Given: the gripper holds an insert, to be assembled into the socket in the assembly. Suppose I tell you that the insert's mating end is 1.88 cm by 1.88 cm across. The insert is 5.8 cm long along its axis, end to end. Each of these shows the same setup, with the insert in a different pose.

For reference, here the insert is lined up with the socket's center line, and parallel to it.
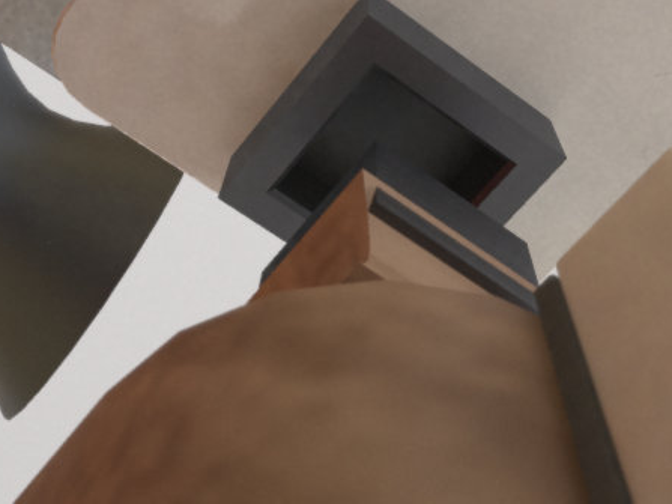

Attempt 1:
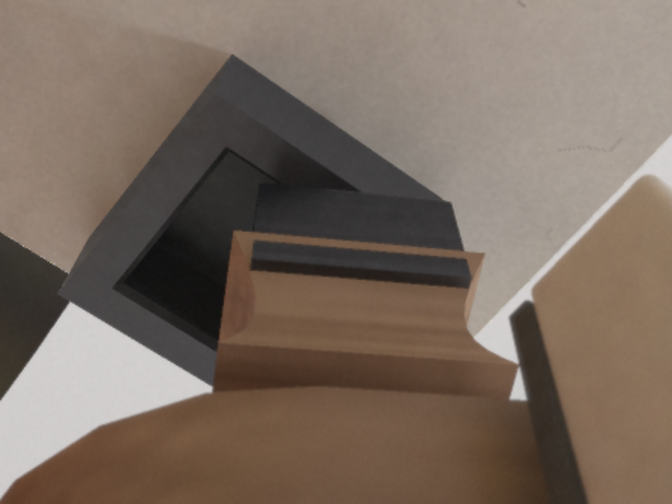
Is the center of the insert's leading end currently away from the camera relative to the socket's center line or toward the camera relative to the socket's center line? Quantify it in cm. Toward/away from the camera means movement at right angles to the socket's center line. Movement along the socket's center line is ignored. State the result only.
0.3 cm toward

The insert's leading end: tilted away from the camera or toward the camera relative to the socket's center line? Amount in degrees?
2° toward

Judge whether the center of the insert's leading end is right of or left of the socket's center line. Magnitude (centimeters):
0.9 cm right

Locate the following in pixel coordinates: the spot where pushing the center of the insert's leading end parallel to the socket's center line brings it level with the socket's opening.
x=342, y=258

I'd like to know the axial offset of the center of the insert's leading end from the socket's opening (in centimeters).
0.1

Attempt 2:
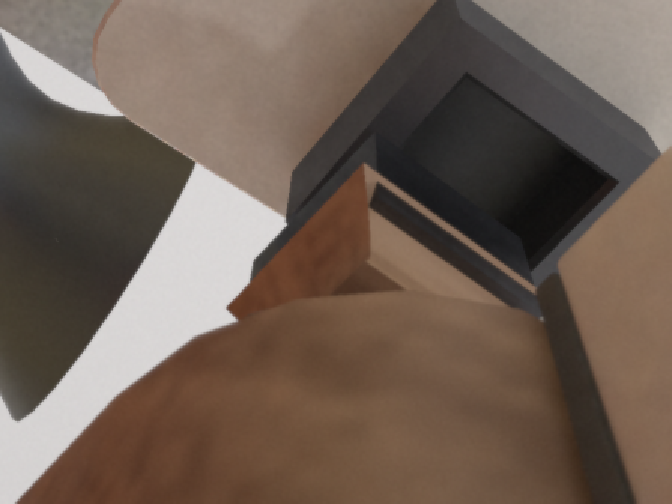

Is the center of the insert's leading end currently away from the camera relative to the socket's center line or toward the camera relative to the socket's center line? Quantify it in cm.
0.1 cm away

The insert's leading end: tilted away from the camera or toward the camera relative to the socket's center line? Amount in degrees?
0°

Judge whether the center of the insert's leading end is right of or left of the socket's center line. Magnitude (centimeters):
1.0 cm left

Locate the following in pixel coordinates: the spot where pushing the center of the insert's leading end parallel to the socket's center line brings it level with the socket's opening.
x=385, y=217

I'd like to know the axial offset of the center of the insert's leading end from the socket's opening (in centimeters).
0.4

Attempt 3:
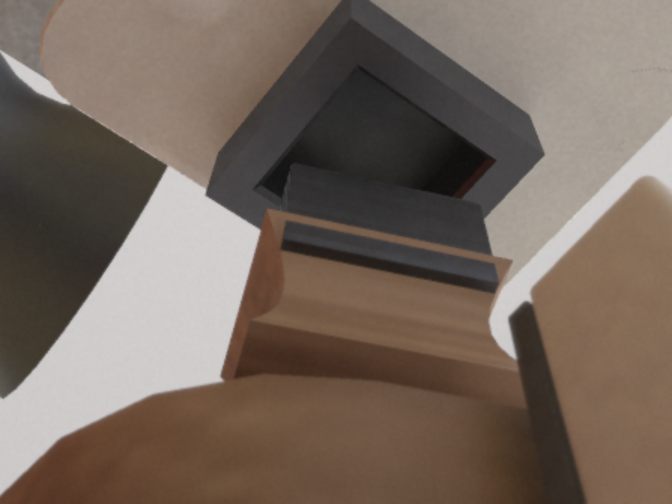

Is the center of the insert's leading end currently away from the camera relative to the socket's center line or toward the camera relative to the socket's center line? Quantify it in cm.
0.1 cm toward

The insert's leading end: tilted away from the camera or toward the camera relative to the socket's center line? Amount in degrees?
2° toward

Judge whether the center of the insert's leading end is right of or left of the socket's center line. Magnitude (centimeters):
0.1 cm left

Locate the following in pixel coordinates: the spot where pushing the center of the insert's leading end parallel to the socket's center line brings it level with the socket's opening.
x=361, y=167

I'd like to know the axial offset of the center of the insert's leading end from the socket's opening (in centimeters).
1.6

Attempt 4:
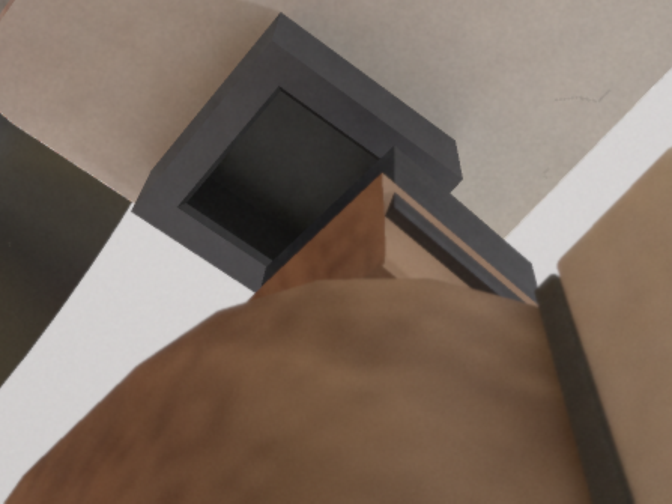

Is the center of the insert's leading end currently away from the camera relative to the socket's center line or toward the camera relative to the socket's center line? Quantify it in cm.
0.4 cm toward

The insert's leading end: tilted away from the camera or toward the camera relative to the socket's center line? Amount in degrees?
1° away

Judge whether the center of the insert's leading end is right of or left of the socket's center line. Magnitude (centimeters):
1.2 cm right

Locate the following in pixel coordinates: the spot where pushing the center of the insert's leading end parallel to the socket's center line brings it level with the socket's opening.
x=393, y=169

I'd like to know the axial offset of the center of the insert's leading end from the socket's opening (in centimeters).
1.7

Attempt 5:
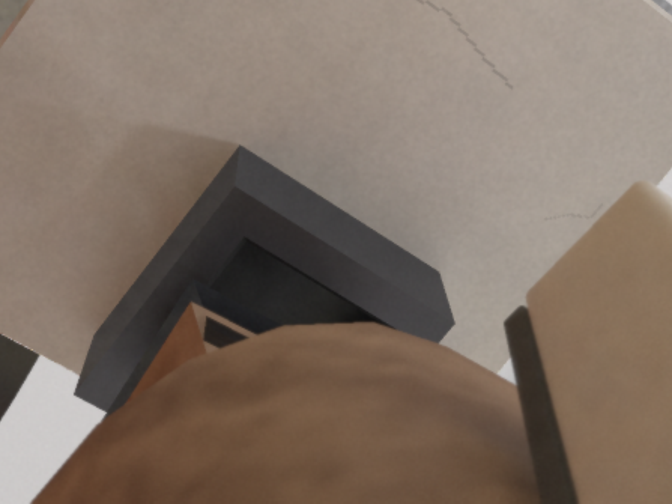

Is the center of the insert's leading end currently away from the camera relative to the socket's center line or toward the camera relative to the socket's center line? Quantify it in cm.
0.1 cm away

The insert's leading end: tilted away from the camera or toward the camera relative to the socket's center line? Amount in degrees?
11° away

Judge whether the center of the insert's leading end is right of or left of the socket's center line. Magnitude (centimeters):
0.5 cm left

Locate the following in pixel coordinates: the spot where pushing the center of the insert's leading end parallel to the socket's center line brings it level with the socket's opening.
x=218, y=369

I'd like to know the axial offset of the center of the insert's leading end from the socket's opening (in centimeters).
0.4

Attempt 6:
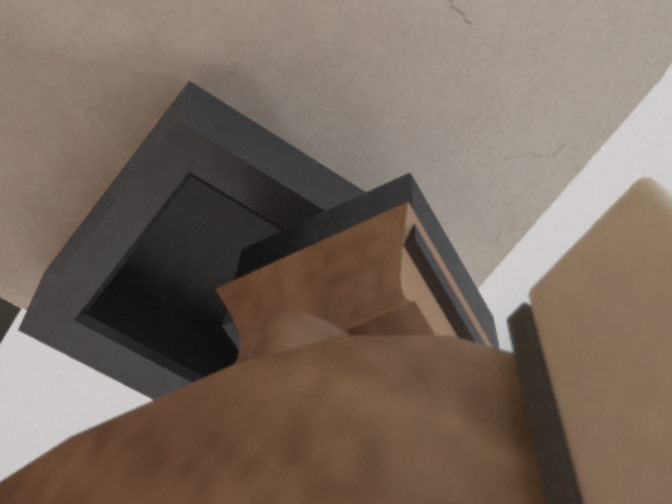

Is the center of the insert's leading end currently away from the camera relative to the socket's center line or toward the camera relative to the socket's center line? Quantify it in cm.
0.4 cm toward

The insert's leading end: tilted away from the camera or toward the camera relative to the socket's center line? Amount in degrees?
1° toward

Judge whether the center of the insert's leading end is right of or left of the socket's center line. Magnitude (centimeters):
1.6 cm right

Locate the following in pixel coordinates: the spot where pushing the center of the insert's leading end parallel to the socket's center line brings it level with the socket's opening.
x=366, y=256

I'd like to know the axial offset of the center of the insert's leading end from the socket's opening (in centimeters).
0.3
